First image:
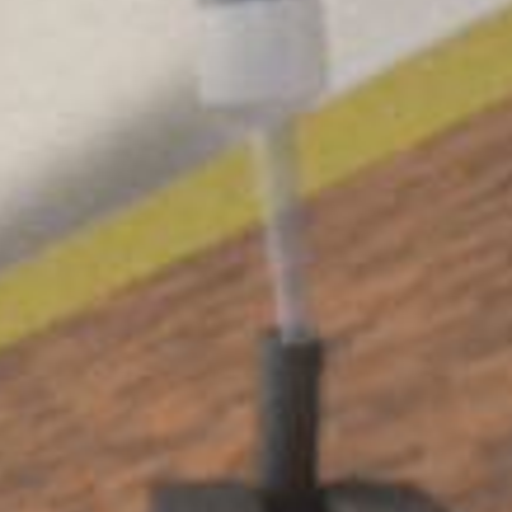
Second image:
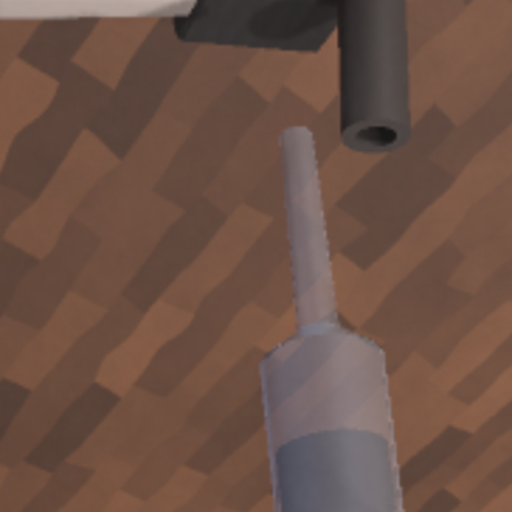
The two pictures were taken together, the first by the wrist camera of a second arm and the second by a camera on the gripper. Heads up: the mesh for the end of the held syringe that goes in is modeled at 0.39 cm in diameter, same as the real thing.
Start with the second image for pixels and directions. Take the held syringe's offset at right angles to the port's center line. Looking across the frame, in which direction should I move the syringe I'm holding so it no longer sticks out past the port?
To the right.
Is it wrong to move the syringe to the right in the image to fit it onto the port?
No
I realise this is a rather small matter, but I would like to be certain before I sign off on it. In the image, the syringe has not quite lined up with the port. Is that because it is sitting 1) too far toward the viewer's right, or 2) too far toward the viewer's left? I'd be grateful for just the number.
2
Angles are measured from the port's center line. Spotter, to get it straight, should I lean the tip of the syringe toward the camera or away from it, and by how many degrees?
Toward the camera, 7.7°
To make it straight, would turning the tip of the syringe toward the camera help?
Yes
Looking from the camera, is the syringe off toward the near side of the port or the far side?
Near side
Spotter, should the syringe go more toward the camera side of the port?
No
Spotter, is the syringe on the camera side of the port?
Yes
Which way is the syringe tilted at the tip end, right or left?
Left
